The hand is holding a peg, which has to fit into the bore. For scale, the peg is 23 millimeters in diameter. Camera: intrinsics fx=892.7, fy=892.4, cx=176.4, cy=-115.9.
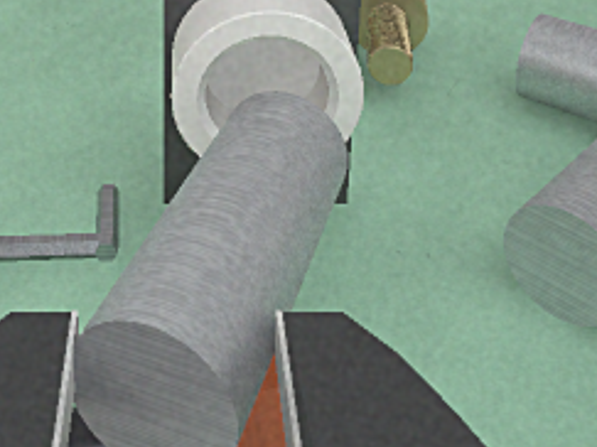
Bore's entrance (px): [267, 99]
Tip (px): [284, 149]
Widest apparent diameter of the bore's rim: 125 px
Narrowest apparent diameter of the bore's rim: 109 px
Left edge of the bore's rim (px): [206, 110]
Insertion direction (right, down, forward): [0.00, -0.30, 0.95]
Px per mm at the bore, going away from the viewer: 4.6
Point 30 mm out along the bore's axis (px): [285, 198]
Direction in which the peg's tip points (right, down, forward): [0.39, -0.26, 0.89]
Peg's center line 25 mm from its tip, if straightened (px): [303, 244]
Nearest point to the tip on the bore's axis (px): [274, 133]
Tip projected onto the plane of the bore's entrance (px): [277, 114]
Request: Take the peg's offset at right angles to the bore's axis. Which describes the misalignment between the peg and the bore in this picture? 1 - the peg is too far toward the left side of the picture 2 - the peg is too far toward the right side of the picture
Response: 2
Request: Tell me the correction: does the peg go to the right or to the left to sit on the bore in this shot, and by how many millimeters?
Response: To the left, 1 millimeter
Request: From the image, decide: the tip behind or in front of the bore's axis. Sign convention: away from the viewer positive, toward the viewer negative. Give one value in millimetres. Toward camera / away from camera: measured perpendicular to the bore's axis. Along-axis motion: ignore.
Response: +4
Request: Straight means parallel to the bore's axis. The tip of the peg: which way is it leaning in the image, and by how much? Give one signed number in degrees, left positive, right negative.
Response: -22°
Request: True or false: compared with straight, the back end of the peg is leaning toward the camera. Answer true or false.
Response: true
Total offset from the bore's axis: 4 mm
